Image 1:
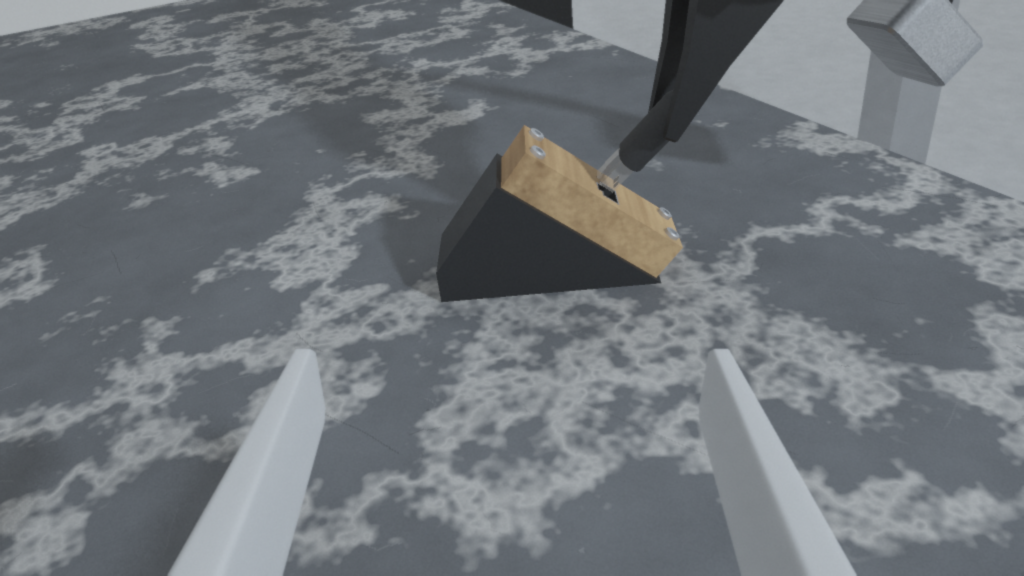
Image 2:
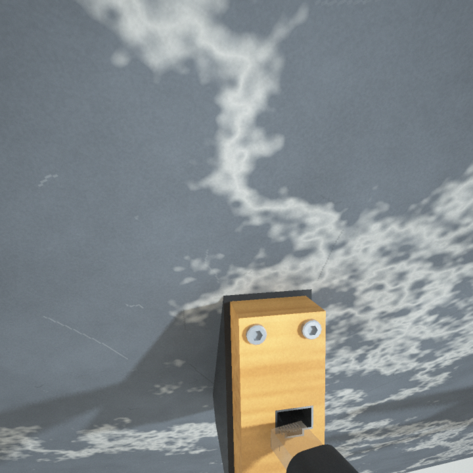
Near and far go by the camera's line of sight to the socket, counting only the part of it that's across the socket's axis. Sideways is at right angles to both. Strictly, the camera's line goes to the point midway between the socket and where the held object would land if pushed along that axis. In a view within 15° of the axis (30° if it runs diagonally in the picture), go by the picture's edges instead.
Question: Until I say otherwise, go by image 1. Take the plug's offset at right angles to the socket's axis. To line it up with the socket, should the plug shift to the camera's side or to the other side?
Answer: the camera's side
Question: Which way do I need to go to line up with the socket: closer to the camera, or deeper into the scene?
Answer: Closer to the camera.
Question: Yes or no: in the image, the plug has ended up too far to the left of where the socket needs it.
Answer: Yes
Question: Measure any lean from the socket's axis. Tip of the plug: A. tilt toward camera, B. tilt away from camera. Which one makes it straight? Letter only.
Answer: A
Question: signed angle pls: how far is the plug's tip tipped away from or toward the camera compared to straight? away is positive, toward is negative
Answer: +11°
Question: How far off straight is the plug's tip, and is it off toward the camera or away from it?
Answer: 11°, away from the camera
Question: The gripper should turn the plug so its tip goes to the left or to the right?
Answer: So the tip goes to the right.
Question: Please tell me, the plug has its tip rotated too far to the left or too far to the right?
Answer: Too far to the left.
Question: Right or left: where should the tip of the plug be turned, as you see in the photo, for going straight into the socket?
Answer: right
